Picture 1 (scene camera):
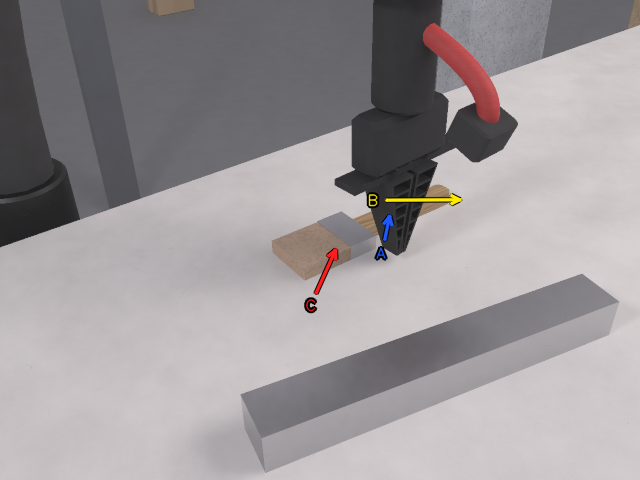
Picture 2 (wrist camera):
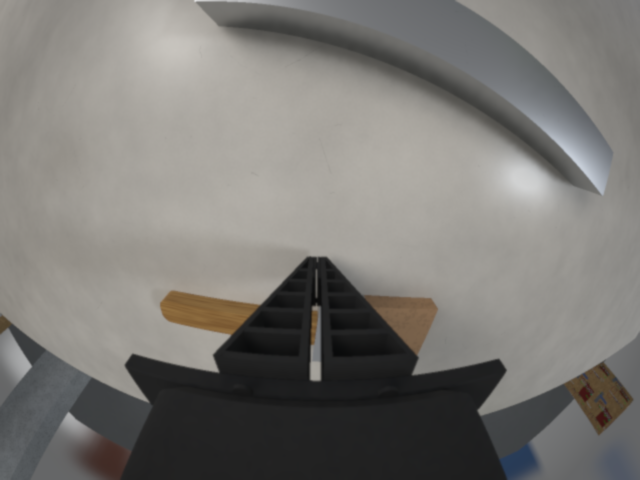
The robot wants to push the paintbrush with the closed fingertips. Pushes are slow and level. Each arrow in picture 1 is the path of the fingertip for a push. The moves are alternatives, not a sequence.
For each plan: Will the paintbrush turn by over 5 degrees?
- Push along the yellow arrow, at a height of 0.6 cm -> Yes.
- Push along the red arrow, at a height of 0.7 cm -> Yes.
